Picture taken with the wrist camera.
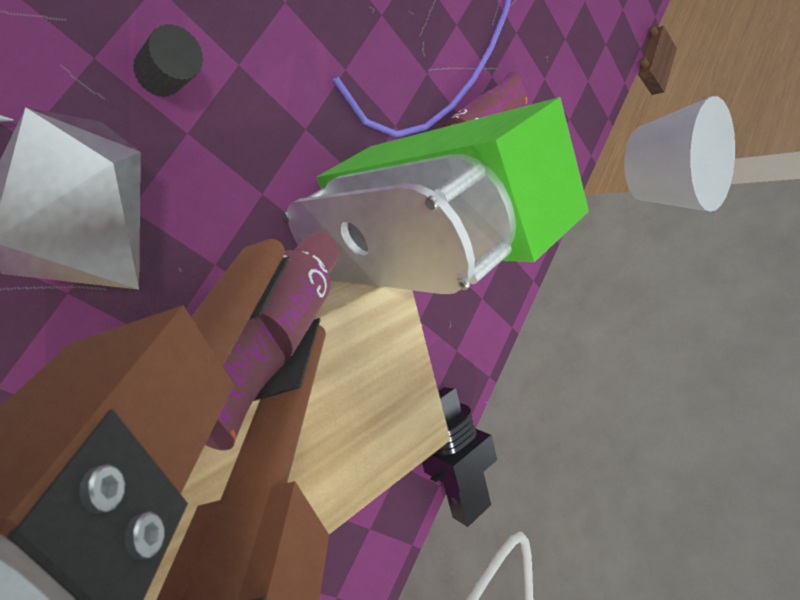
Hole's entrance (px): [354, 239]
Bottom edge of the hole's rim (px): [364, 254]
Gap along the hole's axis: 14 mm
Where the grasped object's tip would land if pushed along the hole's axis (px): [354, 224]
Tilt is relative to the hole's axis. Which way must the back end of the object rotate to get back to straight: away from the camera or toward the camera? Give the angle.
Away from the camera, 28°
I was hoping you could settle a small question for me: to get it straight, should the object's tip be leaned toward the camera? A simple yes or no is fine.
Yes
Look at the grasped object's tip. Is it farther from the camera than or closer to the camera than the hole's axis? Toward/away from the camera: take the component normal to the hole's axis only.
Closer
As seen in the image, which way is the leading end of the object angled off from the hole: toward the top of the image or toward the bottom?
top
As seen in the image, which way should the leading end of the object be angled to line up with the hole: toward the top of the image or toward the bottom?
bottom
